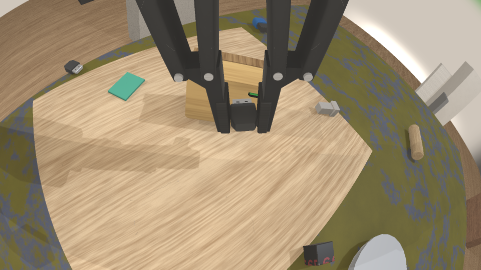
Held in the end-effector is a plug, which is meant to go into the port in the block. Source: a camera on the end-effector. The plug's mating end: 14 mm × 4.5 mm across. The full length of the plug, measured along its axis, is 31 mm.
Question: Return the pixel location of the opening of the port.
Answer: [256, 95]
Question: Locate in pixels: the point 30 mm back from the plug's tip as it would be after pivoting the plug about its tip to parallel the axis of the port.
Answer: [241, 134]
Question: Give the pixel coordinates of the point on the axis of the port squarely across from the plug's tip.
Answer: [257, 106]
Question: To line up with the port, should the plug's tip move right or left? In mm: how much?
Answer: right, 11.7 mm
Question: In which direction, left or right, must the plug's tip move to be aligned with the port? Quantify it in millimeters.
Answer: right, 11.7 mm
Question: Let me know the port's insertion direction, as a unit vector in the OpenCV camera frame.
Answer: [0.00, -0.83, 0.56]
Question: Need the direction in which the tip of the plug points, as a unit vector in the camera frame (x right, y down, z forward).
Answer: [-0.07, -0.65, 0.76]
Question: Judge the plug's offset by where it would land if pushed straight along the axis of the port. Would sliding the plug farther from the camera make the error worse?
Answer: No
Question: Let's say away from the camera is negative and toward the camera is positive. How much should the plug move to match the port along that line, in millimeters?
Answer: -6.5 mm
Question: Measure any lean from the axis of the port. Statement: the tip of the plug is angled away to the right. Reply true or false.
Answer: false
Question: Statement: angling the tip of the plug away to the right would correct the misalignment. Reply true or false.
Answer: true
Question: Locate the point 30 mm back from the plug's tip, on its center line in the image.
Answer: [245, 126]
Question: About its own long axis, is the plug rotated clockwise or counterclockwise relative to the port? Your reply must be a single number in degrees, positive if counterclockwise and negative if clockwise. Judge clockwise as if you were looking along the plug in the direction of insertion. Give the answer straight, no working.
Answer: 15
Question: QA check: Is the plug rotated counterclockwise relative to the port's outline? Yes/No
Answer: Yes
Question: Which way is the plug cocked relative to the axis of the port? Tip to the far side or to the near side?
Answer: far side
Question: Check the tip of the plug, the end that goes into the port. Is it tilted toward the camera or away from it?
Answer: Away from it
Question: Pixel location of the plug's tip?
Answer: [241, 101]
